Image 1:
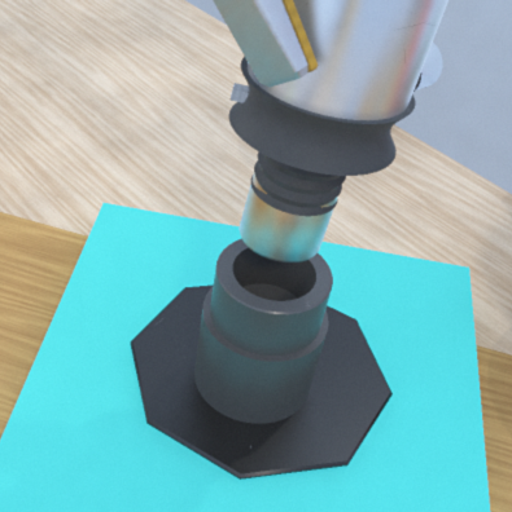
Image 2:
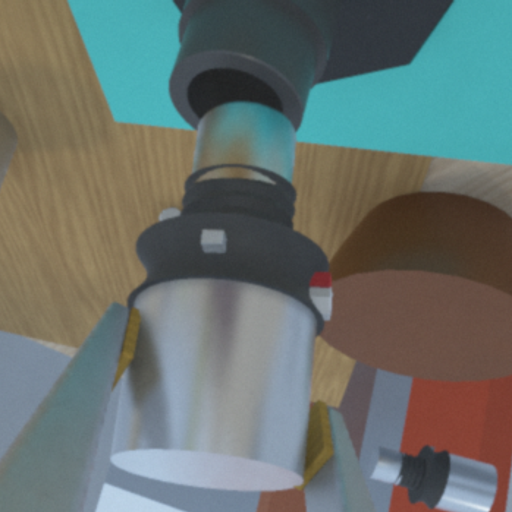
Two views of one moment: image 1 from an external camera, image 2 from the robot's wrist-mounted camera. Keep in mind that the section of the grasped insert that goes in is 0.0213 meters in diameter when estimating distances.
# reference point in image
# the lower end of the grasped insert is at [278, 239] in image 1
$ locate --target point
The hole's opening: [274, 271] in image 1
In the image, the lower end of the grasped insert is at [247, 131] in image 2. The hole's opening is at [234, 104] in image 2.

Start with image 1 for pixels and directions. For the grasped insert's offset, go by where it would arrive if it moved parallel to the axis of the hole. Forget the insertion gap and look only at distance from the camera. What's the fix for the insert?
Move it toward the camera.
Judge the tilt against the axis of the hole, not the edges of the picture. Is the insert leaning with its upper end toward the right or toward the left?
Its upper end is leaning toward the right.
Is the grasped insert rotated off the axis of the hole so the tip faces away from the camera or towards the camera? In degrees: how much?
7° towards
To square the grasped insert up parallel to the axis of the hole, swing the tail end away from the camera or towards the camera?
Towards
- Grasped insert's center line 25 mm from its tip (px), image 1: [305, 153]
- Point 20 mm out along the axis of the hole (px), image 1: [287, 211]
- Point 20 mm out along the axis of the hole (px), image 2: [212, 179]
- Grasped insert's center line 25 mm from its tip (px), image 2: [235, 235]
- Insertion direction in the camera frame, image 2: [0.24, -0.91, 0.33]
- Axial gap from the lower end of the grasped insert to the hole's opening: 0.0071 m
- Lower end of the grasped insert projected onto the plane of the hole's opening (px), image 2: [255, 105]
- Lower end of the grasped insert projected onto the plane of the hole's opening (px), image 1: [274, 259]
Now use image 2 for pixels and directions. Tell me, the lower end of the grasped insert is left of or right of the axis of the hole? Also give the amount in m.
0.0043 m right
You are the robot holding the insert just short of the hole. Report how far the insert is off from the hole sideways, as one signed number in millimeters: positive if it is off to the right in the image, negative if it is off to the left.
+4.3 mm
